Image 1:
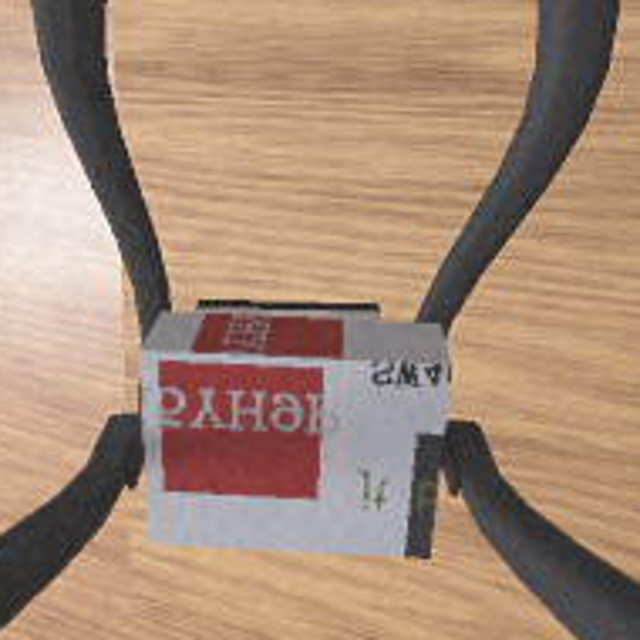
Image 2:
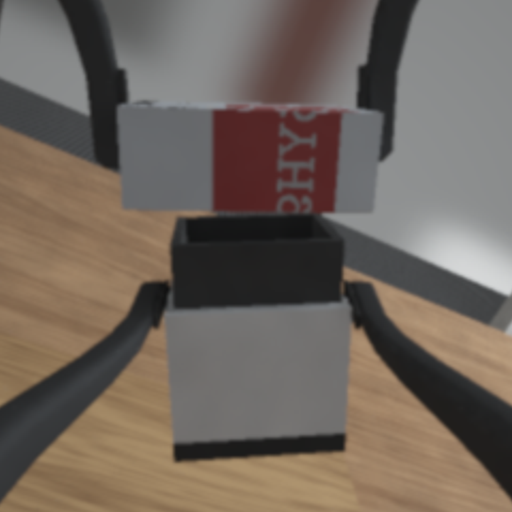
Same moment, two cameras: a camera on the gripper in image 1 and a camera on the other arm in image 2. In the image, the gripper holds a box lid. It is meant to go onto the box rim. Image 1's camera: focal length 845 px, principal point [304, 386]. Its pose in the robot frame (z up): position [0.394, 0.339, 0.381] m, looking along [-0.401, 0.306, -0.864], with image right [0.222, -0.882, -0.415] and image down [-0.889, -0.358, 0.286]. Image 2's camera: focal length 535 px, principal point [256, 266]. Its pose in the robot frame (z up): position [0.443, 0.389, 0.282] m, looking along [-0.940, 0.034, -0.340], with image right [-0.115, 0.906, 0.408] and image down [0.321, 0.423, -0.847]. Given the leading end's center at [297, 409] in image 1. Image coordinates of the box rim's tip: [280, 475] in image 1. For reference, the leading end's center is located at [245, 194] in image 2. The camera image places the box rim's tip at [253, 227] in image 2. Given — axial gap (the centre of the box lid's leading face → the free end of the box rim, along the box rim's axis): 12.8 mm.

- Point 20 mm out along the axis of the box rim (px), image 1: [276, 531]
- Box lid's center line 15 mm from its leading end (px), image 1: [292, 449]
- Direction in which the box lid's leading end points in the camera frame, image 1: [0.05, -0.41, 0.91]
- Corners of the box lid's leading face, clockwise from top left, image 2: [145, 179], [334, 182], [373, 213], [122, 210]
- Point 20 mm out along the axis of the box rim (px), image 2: [252, 148]
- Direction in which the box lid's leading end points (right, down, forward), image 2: [-0.03, 0.95, 0.32]
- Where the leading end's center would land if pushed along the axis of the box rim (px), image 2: [246, 251]
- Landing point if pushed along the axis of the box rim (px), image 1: [298, 379]

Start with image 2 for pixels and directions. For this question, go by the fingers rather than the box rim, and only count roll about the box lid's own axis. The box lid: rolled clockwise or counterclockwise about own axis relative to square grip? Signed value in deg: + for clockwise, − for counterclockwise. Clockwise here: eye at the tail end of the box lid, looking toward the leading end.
1

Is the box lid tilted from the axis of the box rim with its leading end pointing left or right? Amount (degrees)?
Left, 2°

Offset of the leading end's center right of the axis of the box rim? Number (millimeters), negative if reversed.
-2

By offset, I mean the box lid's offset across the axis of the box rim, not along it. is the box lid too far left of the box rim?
yes

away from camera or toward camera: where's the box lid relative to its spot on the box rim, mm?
toward camera, 21 mm

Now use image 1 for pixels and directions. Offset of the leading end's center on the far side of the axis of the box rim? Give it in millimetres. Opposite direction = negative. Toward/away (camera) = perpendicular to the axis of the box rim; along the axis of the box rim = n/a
-21

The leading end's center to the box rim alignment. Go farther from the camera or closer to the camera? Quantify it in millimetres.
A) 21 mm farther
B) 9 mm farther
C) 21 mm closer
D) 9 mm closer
A
